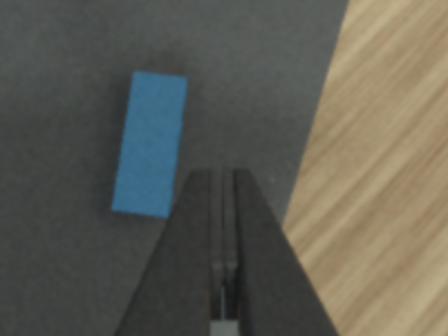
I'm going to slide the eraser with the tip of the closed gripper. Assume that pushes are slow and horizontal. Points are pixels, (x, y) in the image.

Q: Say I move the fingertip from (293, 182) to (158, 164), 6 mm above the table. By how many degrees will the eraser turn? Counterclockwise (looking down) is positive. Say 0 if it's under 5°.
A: -22

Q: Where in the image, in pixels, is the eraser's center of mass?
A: (151, 143)
